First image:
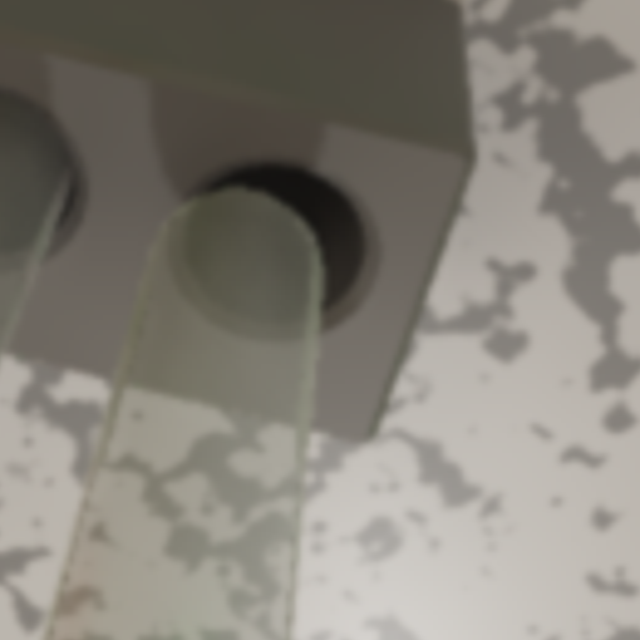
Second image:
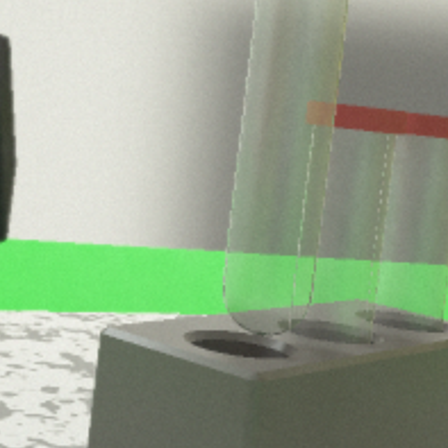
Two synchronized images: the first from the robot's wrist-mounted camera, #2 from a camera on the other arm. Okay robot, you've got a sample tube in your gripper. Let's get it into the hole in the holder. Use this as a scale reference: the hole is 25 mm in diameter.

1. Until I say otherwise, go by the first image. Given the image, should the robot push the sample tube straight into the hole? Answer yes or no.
No. Move the sample tube 5 mm right and 3 mm away from the camera. Then guide it straight in.
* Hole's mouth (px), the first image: (272, 252)
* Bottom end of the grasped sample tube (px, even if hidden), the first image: (241, 236)
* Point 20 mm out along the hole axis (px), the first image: (261, 330)
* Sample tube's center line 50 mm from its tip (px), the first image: (201, 460)
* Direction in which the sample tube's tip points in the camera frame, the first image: [0.15, -0.53, 0.83]
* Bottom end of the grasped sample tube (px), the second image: (261, 333)
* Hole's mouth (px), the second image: (240, 343)
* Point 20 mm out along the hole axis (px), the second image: (249, 264)
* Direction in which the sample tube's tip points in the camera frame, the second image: [-0.11, 0.99, 0.04]
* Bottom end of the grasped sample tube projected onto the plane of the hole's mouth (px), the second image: (260, 344)
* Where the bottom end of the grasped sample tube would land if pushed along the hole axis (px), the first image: (243, 227)
